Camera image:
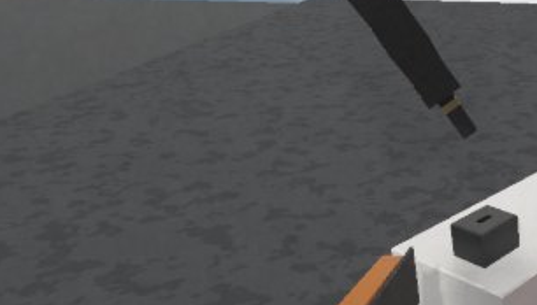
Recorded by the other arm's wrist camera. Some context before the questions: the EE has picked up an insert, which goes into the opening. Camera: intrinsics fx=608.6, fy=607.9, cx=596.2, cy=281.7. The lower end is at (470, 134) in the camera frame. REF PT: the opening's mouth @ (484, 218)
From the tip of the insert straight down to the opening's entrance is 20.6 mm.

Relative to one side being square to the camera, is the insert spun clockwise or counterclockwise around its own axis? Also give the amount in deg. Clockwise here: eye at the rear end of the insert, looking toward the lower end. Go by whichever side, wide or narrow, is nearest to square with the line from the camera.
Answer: Hard to tell from this view: probably between 4 degrees clockwise and 44 degrees counterclockwise. A closer look or another angle would help.
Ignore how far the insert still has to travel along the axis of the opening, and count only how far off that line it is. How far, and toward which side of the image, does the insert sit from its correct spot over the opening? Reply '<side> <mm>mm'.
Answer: left 1.4mm
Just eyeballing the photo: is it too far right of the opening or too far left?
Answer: It's too far left.
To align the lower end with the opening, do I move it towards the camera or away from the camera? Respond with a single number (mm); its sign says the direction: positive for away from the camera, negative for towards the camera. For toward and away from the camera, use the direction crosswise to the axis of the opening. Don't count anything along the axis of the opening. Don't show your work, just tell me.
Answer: -1.6
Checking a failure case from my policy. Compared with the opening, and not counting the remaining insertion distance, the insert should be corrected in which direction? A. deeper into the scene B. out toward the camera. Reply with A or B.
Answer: B
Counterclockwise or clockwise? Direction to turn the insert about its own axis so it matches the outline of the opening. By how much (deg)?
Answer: Hard to tell from this view: probably between 10 degrees clockwise and 37 degrees counterclockwise. I'd look again from closer, or from another side.
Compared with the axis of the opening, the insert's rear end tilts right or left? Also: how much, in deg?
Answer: left, 23 degrees
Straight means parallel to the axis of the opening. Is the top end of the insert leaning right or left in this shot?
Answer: Left.
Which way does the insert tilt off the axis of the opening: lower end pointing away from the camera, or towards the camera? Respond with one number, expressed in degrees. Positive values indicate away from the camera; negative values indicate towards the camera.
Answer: 23
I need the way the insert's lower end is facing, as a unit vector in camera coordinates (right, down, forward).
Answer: [0.29, 0.47, 0.83]
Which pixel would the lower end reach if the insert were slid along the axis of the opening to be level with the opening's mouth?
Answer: (478, 216)
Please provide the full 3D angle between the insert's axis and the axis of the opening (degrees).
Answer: 32 degrees
